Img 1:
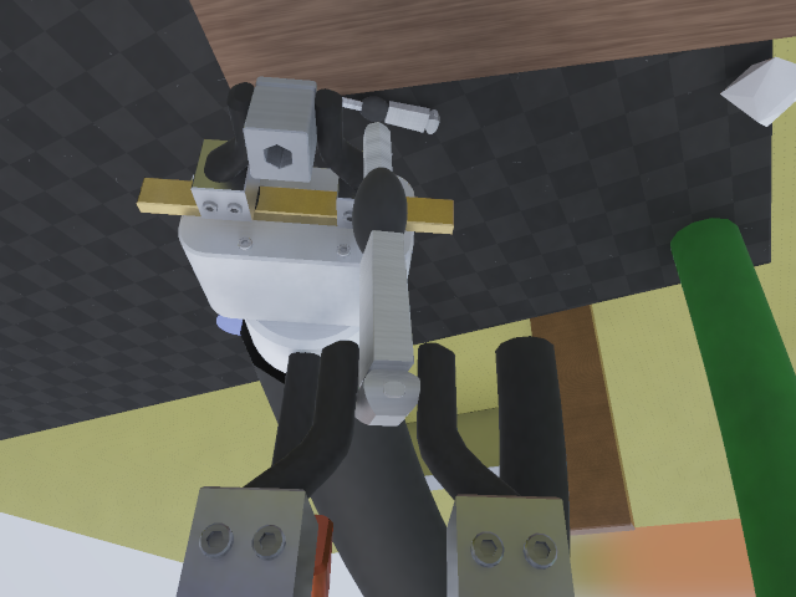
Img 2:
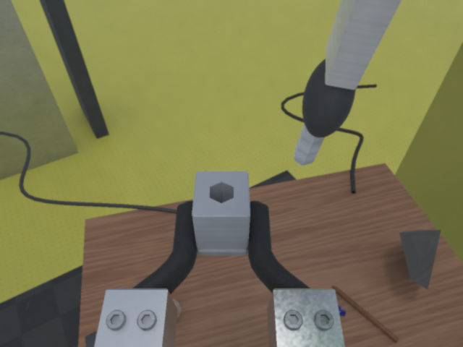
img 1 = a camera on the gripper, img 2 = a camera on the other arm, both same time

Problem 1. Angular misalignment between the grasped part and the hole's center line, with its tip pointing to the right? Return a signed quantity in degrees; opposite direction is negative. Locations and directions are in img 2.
-6

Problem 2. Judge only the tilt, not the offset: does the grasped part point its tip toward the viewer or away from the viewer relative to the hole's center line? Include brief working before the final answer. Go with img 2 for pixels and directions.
If it were straight, the grasped part would be seen about 47° from end-on
It's seen about 41° from end-on
Its back end leans 47 - 41 = 6° toward the viewer, so its tip points away from the viewer
Final answer: Away

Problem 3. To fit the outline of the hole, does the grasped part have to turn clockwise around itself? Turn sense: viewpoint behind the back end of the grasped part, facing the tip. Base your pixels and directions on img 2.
No

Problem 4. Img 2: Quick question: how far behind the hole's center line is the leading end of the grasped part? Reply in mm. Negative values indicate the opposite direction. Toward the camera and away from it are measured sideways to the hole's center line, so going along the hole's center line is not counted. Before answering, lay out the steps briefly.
Img 2: tip at (302, 159), hole at (221, 191)
Img 1: tip at (376, 129), hole at (278, 156)
Let g be the gap along the axis, d the offset away from img 2's camera, and s the offset to the right in img 2
s ≈ 24.3 mm
In img 2 it looks 9.7 mm out along the axis: 0.64 g + 0.75 d - 0.14 s = 9.7
In img 1 it looks -12.9 mm out along the axis: 0.69 g - 0.72 d - 0.08 s = -12.9
Solving: g = 1.2 mm, d = 16.4 mm
Final answer: 16.4

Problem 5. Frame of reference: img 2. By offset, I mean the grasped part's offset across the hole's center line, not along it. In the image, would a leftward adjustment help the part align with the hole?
Yes

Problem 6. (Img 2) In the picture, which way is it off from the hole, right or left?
right

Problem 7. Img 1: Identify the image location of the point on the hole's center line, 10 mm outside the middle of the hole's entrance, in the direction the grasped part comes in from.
(272, 182)

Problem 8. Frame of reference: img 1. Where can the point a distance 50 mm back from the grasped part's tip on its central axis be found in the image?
(382, 304)

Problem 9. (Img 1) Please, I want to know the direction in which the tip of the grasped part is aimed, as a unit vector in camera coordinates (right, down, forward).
[-0.04, -0.89, 0.46]

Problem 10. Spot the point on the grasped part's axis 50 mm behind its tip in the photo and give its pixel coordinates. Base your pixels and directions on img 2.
(362, 12)

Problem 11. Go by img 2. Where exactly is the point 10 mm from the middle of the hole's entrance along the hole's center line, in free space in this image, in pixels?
(220, 169)

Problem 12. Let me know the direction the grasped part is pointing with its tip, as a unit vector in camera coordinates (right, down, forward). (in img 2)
[-0.08, 0.58, 0.81]

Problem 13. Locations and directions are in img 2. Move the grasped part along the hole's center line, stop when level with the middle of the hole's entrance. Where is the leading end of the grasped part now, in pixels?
(302, 161)

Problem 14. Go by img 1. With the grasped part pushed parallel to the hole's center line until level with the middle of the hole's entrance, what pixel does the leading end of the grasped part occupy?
(376, 126)

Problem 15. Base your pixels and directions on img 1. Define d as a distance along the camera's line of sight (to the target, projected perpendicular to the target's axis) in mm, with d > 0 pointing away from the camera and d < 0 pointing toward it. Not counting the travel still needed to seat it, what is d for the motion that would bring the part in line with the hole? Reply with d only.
16.4

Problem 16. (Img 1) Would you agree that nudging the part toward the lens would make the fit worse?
Yes
